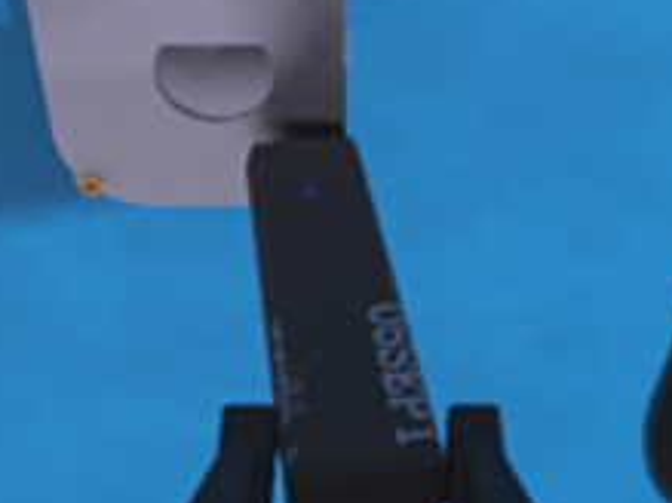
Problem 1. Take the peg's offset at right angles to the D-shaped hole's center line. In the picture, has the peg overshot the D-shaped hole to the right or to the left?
It has overshot to the right.
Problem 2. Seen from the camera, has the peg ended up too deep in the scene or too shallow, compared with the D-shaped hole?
Too deep
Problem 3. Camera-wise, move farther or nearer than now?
Nearer
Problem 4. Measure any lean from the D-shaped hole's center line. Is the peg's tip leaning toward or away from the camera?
It's leaning away from the camera.
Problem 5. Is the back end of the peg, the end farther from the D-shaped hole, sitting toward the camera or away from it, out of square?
Toward the camera
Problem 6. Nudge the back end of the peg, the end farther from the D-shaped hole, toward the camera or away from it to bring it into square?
Away from it
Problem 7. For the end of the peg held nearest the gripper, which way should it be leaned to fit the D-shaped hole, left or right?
left
